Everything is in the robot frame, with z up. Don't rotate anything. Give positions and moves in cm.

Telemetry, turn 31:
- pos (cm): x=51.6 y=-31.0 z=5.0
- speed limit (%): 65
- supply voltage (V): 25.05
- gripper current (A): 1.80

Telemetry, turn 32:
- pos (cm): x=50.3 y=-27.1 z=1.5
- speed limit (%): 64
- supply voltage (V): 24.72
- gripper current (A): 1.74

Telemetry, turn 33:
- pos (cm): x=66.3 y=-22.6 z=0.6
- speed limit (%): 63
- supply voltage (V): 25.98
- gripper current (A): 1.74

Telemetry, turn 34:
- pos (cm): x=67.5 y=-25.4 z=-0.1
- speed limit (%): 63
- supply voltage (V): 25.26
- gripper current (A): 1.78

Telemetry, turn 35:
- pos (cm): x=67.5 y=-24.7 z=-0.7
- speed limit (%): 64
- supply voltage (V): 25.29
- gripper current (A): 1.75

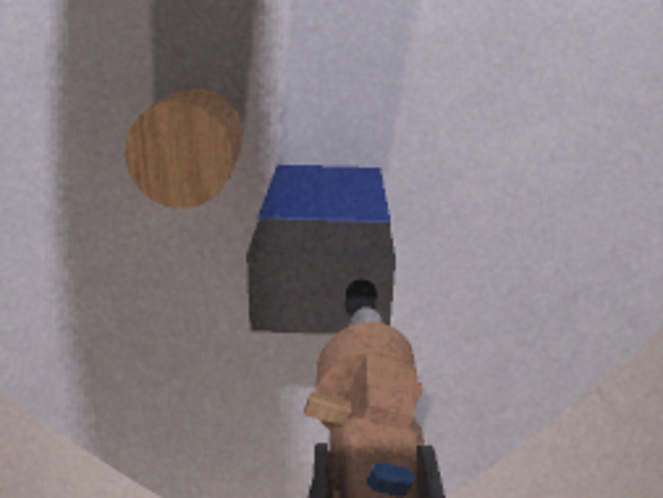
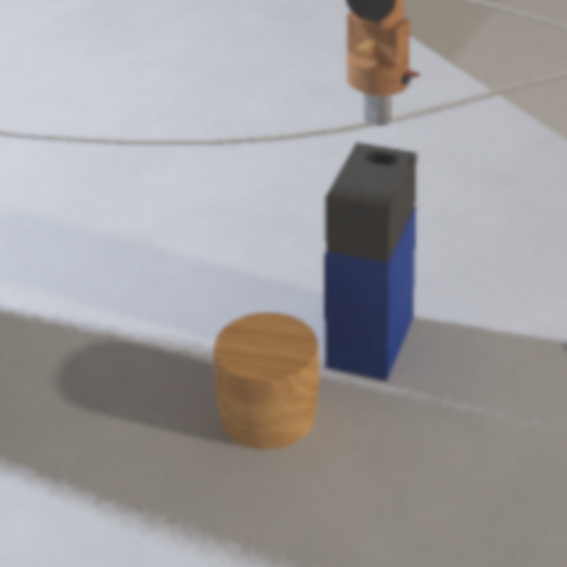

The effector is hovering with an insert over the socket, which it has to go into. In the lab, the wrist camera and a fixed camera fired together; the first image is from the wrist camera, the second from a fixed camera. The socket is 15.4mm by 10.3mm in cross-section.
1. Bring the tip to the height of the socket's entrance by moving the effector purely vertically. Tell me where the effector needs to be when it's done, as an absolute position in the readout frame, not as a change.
x=67.5 y=-24.7 z=-2.7
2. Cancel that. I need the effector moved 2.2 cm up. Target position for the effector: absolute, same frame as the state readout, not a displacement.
x=67.5 y=-24.7 z=1.5
